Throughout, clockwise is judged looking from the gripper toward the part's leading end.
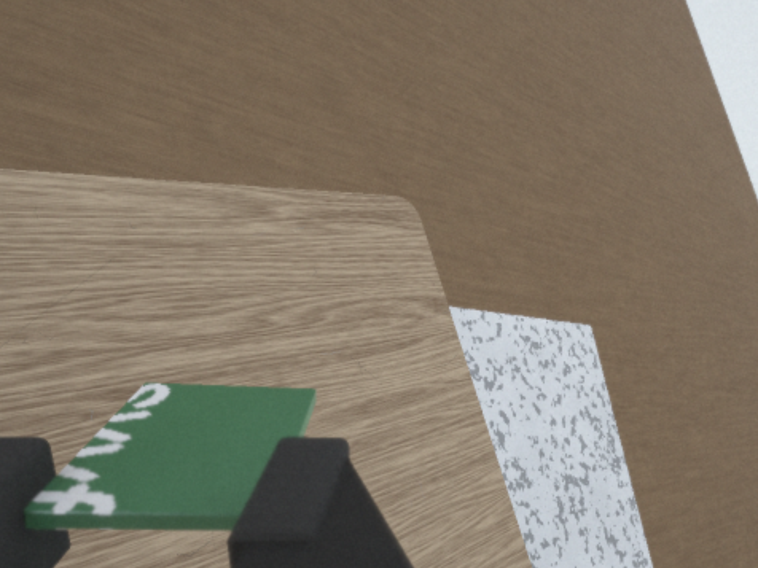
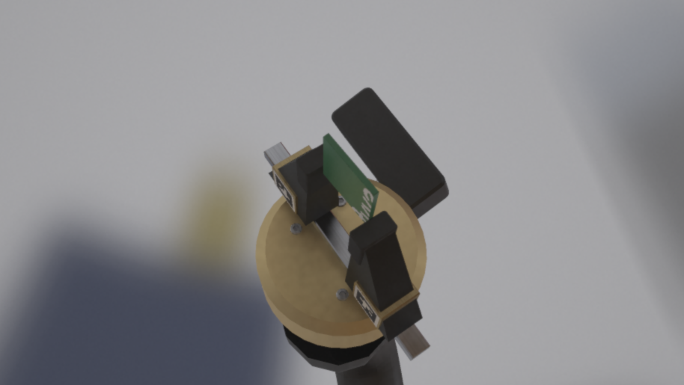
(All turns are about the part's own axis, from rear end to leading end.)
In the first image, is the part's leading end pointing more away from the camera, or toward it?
Away
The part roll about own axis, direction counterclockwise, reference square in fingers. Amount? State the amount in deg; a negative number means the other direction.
-4
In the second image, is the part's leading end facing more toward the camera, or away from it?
Toward
